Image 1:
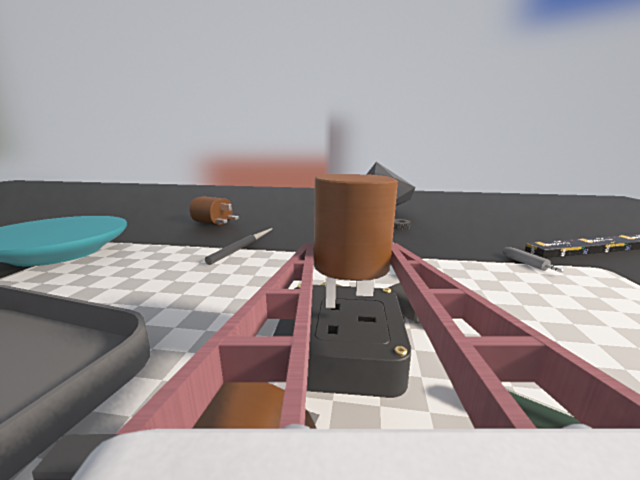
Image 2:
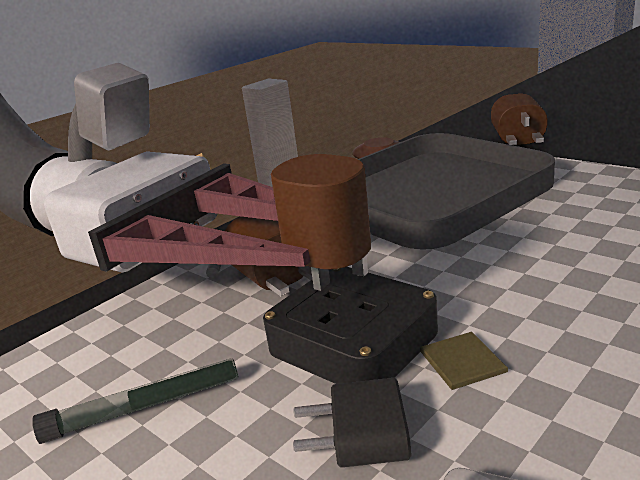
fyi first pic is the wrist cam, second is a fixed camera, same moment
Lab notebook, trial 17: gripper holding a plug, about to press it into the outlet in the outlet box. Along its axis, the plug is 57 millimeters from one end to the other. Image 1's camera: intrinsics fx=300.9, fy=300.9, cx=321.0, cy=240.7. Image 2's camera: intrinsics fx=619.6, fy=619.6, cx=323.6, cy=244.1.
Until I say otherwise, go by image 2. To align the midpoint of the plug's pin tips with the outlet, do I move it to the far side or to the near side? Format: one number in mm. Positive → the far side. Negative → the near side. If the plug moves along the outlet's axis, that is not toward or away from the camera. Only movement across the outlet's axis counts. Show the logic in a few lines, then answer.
Image 2: leading end at [330, 278], outlet at [337, 309]
Image 1: leading end at [348, 294], outlet at [352, 318]
Let g be the gap along the axis, d the offset away from image 2's camera, and s the offset to the right in image 2
s ≈ -1.2 mm
In image 2 it looks 15.0 mm out along the axis: 0.84 g + 0.54 d = 15.0
In image 1 it looks 11.1 mm out along the axis: 0.85 g - 0.36 d + 0.38 s = 11.1
Solving: g = 15.3 mm, d = 4.0 mm
So: -4.0
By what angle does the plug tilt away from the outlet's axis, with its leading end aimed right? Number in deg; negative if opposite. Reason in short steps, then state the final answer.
Leading end at [330, 278]
50 mm back along its center line: [318, 182]
If it were straight, that would be at [318, 181]
The difference has a component of 0.5 px right
At about 2.25 px/mm, that's 0.5 / 2.25 = 0.2 mm
Its rear end leans asin(0.2 / 50) = 0° that way
So: 0
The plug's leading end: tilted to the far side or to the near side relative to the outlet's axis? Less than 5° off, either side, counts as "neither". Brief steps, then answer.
Leading end at [330, 278]
50 mm back along its center line: [318, 182]
If it were straight, that would be at [318, 181]
The difference has a component of 0.9 px to the near side
At about 0.8 px/mm, that's 0.9 / 0.8 = 1.1 mm
Its rear end leans asin(1.1 / 50) = 1° that way, so its leading end points to the far side
So: neither
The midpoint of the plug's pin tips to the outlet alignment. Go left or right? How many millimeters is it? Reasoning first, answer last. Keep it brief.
Leading end at [330, 278], outlet at [337, 309]
Gap along the axis ≈ 15.2 mm
Pushed straight in, it lands at [334, 305]
Its miss has a component of 2.4 px left
Scale that way ≈ 2.05 px/mm
Offset = 2.4 / 2.05 = 1.2 mm
So: 1.2 mm right
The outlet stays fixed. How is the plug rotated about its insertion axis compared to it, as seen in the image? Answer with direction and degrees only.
counterclockwise 6 degrees
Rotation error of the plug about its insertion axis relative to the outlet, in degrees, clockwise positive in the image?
-6
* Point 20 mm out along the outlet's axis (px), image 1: [353, 282]
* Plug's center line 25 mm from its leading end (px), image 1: [351, 246]
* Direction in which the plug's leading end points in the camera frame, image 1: [-0.02, 0.96, 0.29]
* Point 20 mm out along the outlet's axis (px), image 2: [332, 274]
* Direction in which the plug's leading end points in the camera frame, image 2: [0.11, 0.88, 0.46]
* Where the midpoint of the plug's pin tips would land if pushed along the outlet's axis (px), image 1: [348, 321]
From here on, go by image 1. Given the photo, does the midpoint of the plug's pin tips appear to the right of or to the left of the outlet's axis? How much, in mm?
2.1 mm left
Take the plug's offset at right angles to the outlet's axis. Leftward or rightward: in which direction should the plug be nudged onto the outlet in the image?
Rightward
